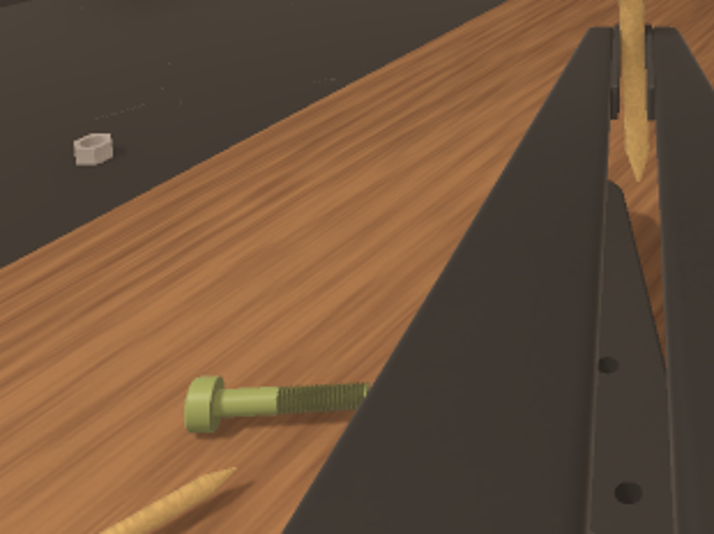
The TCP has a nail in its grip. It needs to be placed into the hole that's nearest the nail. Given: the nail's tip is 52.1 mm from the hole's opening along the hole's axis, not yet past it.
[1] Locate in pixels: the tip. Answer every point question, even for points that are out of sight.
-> (638, 181)
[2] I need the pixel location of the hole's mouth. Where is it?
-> (628, 492)
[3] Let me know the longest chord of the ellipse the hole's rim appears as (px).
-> 28 px
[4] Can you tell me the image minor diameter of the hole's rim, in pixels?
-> 23 px
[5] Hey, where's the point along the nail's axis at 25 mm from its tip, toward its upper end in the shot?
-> (632, 26)
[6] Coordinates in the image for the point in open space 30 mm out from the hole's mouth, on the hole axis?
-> (628, 325)
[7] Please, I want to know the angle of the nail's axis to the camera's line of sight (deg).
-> 60.0 degrees
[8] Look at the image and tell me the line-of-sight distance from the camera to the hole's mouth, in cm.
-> 18.9 cm
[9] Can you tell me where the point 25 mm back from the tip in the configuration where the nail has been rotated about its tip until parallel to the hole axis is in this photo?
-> (639, 25)
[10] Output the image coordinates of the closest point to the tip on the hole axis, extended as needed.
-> (629, 193)
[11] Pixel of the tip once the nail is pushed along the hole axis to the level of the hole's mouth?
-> (637, 474)
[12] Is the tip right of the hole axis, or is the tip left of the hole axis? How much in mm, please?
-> right, 1.5 mm
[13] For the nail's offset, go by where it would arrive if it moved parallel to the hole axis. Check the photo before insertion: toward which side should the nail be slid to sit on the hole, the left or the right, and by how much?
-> The left, 1.5 mm
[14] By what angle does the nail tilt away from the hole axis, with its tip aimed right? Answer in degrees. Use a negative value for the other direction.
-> 2.5
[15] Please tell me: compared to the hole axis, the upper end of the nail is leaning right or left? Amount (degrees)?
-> left, 2.5 degrees
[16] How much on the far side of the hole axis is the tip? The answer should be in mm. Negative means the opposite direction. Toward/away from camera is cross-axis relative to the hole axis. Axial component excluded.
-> 3.7
